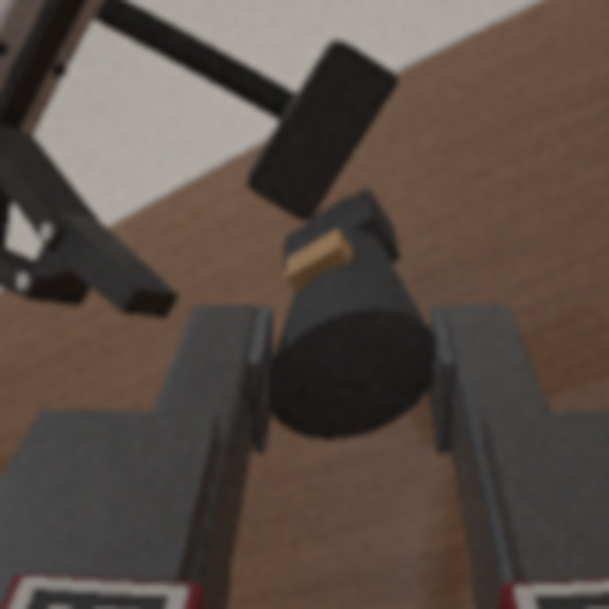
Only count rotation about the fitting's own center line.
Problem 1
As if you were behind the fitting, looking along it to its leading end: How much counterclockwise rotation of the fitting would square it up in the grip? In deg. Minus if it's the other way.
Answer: -32
